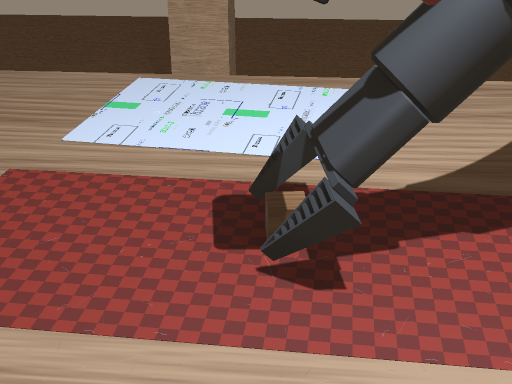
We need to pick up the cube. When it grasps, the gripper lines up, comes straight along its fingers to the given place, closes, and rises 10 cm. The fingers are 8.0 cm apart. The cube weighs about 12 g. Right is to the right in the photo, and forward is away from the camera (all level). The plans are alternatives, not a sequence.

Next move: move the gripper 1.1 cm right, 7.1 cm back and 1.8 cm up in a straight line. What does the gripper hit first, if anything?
The cube

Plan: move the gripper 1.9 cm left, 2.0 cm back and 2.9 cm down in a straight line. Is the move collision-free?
No

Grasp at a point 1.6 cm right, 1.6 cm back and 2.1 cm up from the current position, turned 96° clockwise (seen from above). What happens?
The fingers miss it, and close on air.

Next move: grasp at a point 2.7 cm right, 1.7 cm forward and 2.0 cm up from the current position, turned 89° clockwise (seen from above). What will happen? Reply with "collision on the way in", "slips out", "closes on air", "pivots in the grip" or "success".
closes on air

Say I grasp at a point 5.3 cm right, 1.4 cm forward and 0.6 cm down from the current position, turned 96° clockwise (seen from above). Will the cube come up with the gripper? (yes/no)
no

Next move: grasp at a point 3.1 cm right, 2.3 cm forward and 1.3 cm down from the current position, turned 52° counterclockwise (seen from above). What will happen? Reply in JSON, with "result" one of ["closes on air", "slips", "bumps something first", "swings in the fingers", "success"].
{"result": "bumps something first"}
